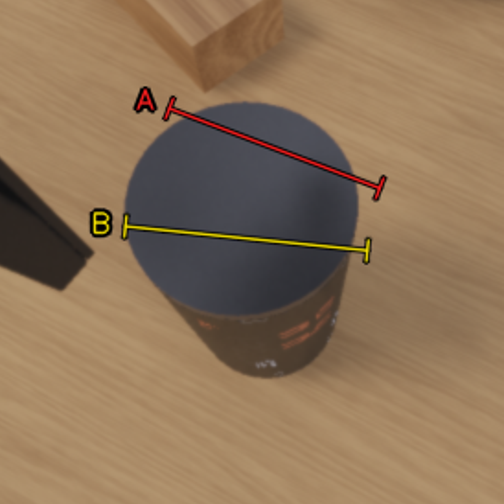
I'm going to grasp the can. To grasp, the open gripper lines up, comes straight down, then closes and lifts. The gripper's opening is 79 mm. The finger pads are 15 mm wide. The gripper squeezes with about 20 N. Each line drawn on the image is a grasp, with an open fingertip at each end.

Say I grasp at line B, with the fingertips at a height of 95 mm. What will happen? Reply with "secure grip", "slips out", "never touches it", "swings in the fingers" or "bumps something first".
secure grip
